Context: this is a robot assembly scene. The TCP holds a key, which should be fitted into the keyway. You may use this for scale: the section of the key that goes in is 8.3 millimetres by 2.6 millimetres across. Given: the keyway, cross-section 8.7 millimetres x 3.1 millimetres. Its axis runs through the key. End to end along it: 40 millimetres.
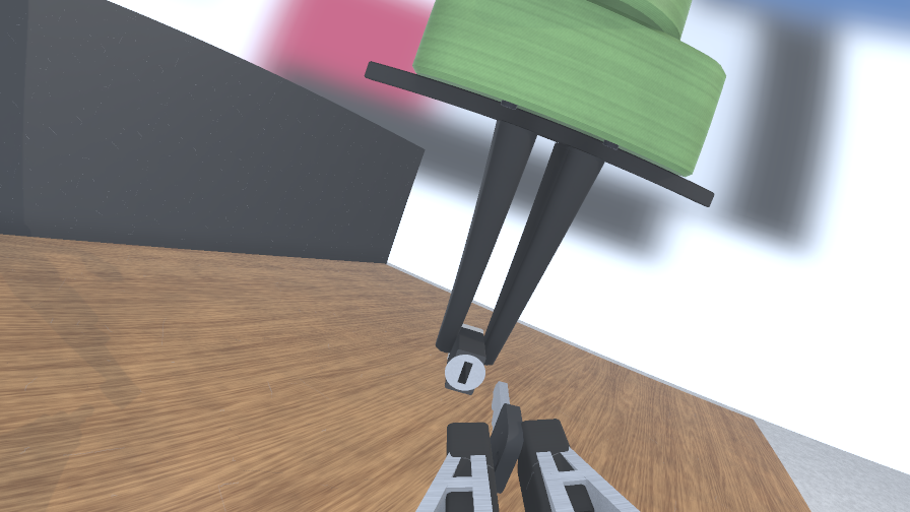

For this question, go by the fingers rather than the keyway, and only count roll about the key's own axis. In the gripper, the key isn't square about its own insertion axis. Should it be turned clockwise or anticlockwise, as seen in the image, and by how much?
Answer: anticlockwise, 16.3°

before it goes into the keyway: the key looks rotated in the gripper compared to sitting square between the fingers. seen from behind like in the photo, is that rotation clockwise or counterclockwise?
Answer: clockwise

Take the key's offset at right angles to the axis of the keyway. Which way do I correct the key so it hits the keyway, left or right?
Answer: left

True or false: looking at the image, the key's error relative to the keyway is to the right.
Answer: True

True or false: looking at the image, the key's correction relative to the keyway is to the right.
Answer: False

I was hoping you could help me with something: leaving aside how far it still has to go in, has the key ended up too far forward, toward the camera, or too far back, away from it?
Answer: forward

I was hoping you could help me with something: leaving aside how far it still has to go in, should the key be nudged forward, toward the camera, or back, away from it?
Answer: back

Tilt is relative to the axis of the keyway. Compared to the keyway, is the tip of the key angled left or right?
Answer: Right.

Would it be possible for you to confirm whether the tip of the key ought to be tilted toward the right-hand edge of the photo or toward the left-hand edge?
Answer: It ought to be tilted toward the left-hand edge.

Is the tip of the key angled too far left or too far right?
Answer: Too far right
